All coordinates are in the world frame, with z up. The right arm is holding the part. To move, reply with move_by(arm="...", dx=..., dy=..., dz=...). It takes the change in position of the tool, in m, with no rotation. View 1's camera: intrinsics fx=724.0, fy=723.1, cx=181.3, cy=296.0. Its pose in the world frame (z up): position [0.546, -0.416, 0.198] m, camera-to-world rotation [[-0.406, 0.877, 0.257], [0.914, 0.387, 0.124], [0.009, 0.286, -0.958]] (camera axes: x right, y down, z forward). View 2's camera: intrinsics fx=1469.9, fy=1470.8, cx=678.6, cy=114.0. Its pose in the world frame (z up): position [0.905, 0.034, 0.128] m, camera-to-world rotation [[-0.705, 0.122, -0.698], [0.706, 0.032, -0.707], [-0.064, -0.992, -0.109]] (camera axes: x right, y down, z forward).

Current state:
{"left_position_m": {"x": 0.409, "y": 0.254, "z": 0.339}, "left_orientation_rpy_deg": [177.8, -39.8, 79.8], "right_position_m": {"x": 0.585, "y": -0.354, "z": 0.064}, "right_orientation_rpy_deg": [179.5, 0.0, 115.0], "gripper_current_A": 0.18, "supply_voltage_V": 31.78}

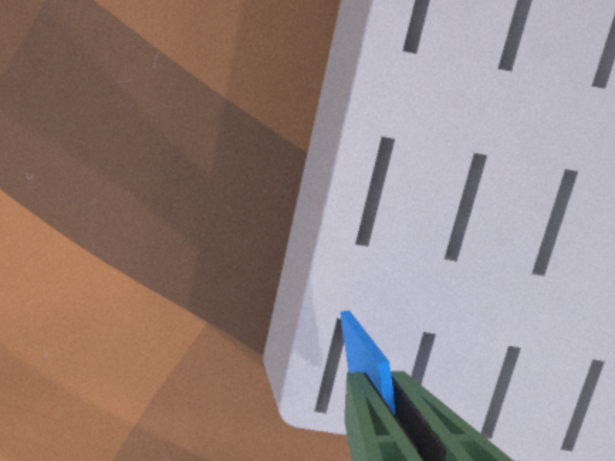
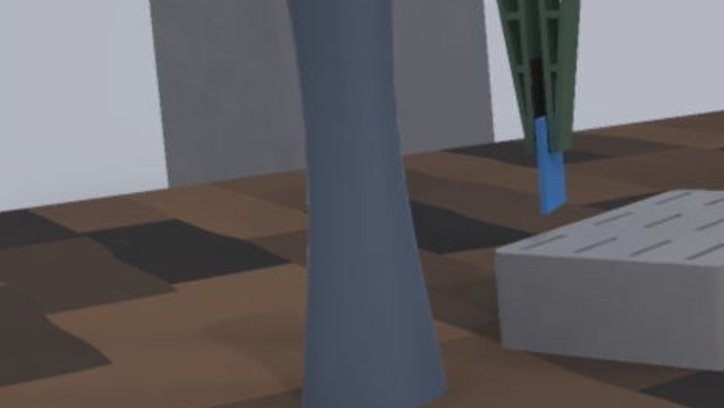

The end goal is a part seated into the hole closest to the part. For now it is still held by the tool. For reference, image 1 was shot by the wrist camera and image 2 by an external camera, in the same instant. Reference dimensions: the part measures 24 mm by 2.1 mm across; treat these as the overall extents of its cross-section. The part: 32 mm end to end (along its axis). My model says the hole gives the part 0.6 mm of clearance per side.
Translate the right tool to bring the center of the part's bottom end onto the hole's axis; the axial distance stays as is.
move_by(arm="right", dx=0.006, dy=0.001, dz=0.000)
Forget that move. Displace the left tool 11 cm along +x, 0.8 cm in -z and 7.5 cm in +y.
move_by(arm="left", dx=0.110, dy=0.075, dz=-0.008)
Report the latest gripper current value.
0.18 A
